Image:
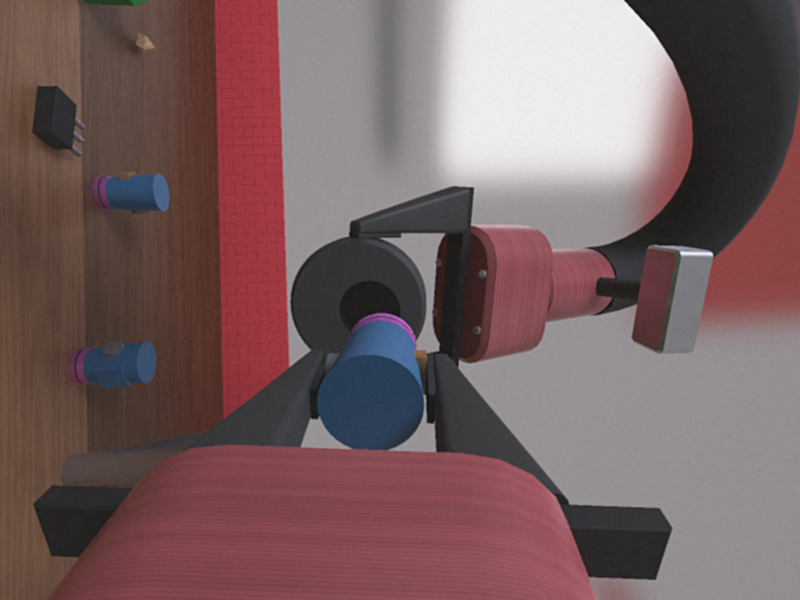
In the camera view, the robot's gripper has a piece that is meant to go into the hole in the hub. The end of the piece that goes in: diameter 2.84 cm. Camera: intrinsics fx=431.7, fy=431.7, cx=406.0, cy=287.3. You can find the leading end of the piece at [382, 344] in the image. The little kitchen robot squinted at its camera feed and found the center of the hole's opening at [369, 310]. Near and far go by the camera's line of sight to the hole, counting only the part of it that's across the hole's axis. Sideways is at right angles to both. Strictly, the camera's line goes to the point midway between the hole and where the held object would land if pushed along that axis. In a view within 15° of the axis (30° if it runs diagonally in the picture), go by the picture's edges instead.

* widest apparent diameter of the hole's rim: 61 px
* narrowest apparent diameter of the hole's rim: 58 px
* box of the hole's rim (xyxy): [339, 280, 400, 339]
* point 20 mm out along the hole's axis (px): [364, 321]
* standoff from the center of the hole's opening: 47.1 mm
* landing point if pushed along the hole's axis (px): [391, 314]

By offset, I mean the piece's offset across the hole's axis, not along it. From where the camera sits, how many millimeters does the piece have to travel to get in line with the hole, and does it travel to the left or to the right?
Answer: 11.3 mm, to the left

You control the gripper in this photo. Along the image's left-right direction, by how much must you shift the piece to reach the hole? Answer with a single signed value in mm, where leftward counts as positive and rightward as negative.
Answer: +11.3 mm

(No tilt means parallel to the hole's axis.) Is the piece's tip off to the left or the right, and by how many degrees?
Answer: The left, 2°
